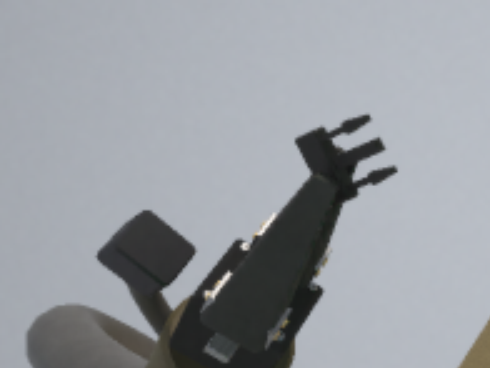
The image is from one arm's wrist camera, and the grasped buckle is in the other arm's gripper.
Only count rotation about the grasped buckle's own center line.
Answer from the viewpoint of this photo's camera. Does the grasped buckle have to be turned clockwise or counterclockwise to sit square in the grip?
counterclockwise

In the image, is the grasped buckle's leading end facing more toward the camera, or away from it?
toward

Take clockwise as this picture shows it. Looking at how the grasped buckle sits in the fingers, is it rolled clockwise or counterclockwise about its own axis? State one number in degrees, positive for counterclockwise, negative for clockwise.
-20
